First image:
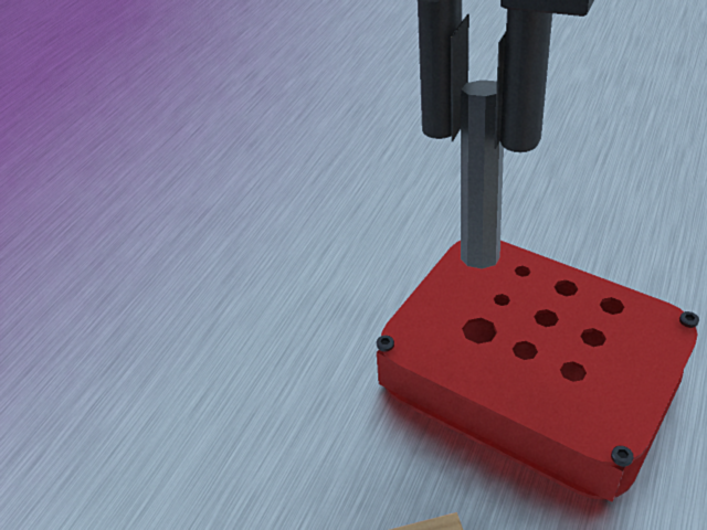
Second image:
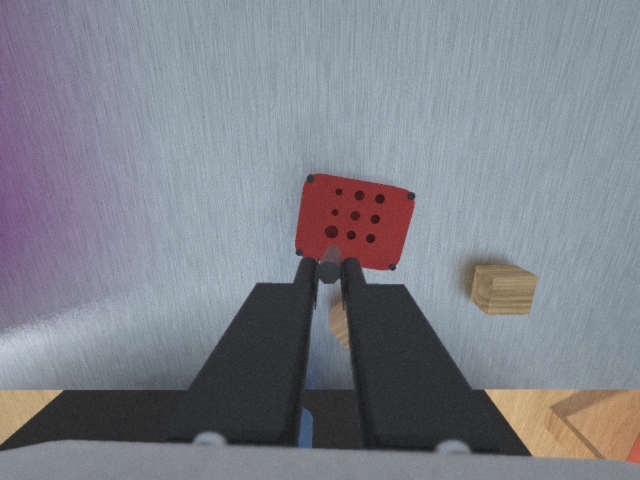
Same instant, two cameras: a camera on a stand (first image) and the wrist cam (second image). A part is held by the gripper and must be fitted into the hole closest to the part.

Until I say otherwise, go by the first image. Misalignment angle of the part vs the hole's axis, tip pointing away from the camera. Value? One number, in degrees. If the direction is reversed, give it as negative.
-10.0

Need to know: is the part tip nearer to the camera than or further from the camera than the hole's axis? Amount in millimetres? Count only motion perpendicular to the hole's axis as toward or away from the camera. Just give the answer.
5.4 mm nearer

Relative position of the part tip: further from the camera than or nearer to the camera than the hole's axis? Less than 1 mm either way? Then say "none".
nearer

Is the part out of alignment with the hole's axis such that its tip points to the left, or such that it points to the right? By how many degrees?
2.5° right
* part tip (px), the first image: (480, 258)
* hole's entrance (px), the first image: (479, 330)
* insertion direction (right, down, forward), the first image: [0.07, 0.72, 0.69]
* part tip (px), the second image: (333, 253)
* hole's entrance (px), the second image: (331, 232)
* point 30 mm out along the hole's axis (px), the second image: (332, 241)
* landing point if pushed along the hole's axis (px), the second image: (331, 237)
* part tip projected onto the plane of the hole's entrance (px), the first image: (474, 340)
